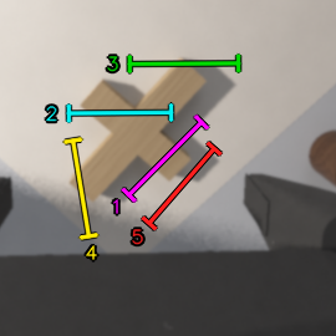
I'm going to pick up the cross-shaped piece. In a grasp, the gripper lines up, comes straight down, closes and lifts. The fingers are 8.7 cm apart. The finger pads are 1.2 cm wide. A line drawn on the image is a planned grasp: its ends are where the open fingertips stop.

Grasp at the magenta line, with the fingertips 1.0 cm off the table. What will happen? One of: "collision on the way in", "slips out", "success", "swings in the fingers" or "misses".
success
